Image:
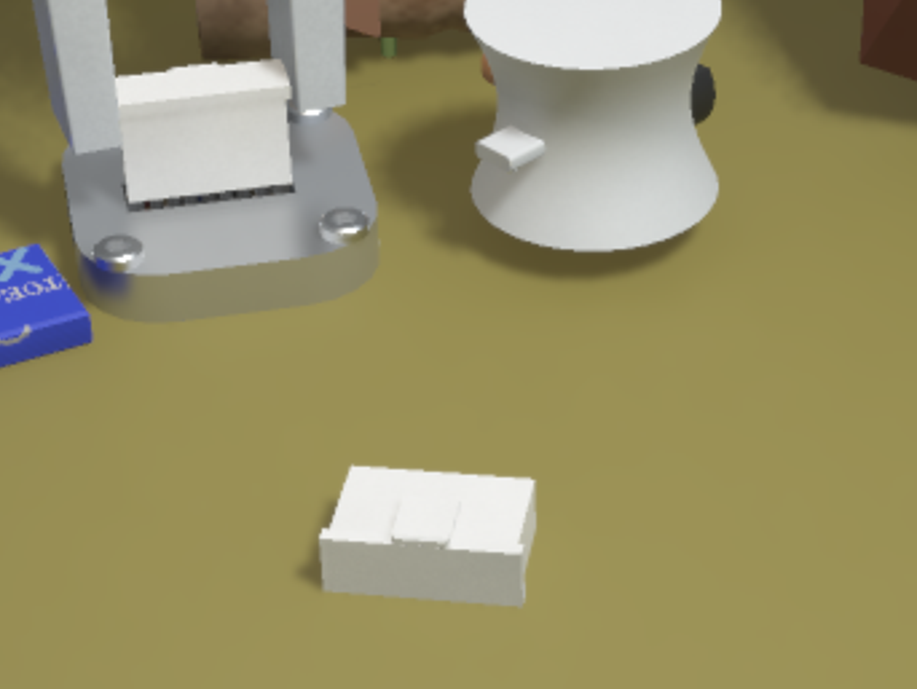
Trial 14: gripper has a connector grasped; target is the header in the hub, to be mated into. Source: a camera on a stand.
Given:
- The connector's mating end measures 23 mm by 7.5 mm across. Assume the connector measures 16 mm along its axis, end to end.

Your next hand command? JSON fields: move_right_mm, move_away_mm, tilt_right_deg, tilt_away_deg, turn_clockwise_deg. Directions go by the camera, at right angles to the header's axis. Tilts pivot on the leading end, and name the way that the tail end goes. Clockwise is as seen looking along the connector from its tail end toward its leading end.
{"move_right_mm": 0.0, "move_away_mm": -0.3, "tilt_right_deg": 0, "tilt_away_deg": 0, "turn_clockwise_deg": 0}
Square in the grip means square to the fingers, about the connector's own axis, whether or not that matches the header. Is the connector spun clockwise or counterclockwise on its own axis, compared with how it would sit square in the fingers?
Clockwise
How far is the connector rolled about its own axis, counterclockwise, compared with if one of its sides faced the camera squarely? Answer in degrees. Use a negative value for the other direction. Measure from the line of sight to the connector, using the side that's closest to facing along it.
4
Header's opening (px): (208, 187)
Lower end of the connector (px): (207, 181)
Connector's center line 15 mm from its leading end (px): (198, 87)
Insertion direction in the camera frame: [0.01, 0.79, 0.61]
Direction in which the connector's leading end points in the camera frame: [0.01, 0.79, 0.61]
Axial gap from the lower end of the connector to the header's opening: 0.9 mm
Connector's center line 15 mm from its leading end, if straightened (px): (198, 86)
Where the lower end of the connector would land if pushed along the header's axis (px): (208, 186)
